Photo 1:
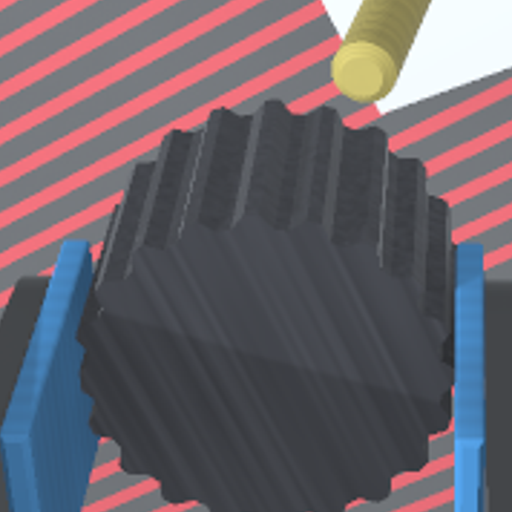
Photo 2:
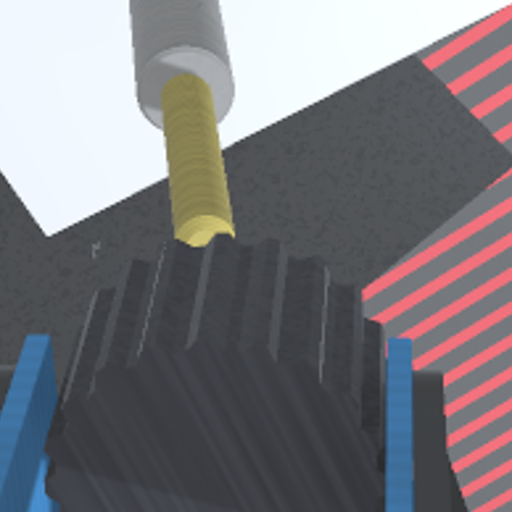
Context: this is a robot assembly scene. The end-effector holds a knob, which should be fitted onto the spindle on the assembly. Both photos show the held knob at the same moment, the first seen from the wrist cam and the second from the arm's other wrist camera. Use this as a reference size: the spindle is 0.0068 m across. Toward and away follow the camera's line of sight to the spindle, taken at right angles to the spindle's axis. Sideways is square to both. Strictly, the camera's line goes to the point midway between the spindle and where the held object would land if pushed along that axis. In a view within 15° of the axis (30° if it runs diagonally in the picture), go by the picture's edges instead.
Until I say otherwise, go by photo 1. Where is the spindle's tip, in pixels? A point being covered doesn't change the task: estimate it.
(361, 77)

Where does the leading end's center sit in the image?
(284, 254)

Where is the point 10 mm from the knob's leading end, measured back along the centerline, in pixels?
(275, 317)

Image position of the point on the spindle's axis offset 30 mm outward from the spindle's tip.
(292, 224)

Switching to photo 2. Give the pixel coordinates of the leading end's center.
(233, 371)

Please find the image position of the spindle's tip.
(206, 246)

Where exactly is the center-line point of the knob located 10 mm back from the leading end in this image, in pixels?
(224, 429)

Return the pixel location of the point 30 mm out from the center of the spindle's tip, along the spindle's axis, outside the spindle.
(226, 398)

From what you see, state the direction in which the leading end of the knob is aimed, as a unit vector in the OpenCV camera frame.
[0.01, -0.53, 0.85]

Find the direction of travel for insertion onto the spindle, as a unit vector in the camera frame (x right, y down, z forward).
[-0.14, -0.54, 0.83]

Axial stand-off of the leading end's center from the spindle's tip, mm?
30.1 mm

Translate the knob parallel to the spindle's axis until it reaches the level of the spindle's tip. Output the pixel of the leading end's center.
(212, 221)

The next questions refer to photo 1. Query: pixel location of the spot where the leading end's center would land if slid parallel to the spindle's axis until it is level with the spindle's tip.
(354, 105)

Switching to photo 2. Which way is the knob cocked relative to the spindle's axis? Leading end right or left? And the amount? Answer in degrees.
9° right

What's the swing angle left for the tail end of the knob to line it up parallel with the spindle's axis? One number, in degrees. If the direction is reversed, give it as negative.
-9

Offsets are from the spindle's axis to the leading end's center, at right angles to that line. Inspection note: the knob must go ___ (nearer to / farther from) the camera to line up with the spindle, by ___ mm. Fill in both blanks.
Farther from, 3.1 mm

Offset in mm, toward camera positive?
3.1 mm

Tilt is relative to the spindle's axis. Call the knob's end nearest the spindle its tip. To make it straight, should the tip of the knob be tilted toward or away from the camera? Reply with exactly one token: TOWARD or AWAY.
TOWARD

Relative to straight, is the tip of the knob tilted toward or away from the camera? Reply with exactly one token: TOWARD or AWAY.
AWAY

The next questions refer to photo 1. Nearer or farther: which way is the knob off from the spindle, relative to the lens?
Farther

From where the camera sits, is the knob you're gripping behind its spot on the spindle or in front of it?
Behind
